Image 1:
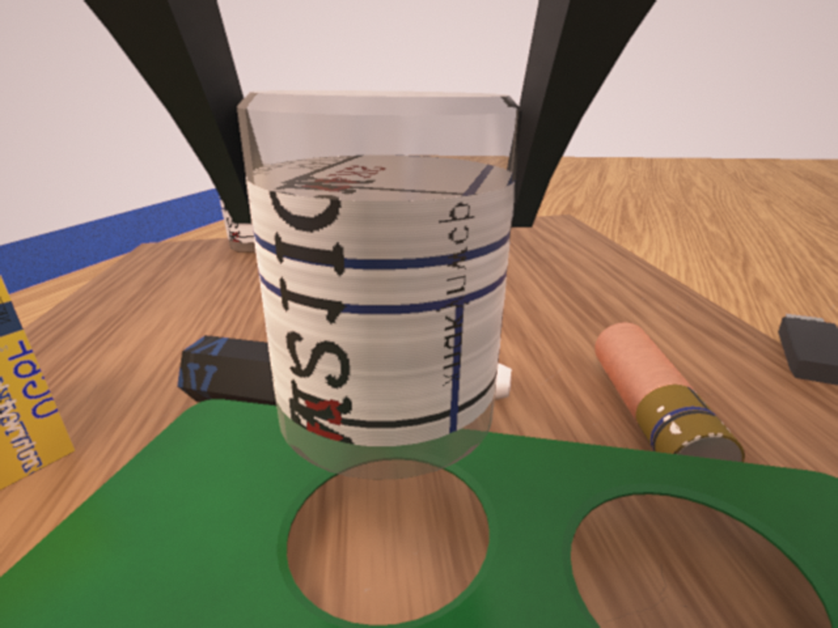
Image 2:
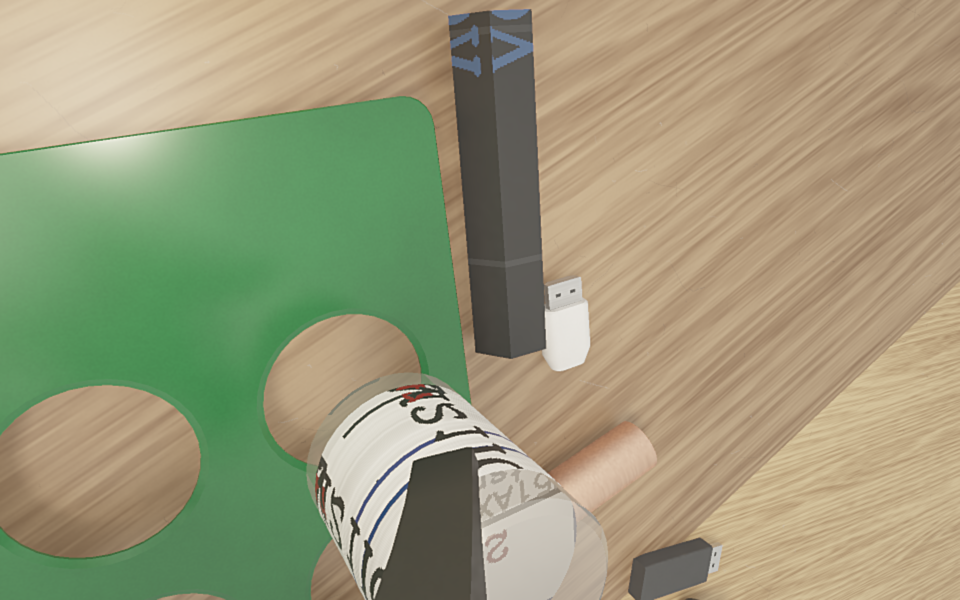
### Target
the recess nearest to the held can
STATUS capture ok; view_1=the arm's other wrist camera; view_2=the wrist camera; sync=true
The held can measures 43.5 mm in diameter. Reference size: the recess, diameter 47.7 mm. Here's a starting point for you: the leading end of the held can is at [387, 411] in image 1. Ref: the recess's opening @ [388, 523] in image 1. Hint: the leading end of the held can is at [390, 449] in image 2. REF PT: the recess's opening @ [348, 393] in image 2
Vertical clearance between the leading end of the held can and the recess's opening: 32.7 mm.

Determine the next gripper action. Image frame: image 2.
Swing the held can's back end 3 degrees up in the image, pivoting on its leading end. Move the held can 2.2 mm up in the image. Then push it straight in.
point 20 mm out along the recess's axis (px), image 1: [382, 457]
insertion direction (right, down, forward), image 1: [0.04, 0.91, 0.42]
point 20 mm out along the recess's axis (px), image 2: [371, 421]
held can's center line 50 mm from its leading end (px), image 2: [489, 575]
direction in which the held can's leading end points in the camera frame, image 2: [-0.49, -0.30, 0.82]
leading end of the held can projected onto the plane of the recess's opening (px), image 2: [349, 400]
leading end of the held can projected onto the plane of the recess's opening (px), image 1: [396, 524]

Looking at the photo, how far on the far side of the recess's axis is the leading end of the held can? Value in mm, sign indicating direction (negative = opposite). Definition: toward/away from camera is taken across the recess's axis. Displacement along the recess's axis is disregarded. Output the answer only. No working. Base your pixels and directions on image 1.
-0.8

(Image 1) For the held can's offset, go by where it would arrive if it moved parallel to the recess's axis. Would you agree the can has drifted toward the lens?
Yes
